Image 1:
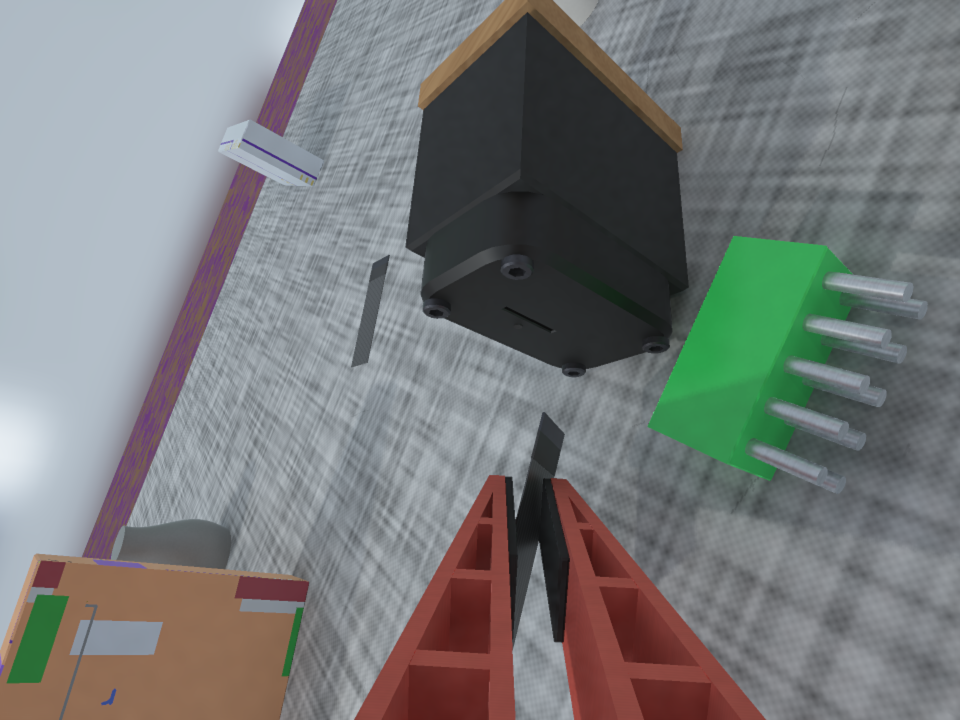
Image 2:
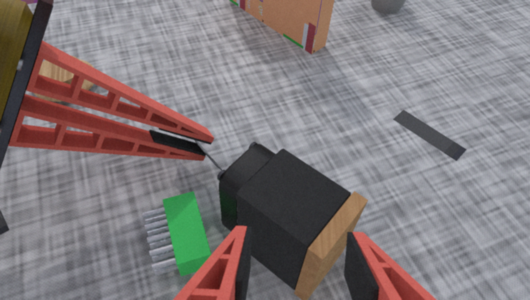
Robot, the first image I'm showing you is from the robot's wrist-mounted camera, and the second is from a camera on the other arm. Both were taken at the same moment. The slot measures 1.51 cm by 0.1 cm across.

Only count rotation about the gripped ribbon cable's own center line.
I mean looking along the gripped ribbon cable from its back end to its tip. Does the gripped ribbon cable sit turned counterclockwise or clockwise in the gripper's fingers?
Counterclockwise

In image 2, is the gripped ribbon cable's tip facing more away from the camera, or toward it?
Toward

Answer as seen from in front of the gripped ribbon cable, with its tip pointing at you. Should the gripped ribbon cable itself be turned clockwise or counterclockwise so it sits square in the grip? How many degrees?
24 deg counterclockwise
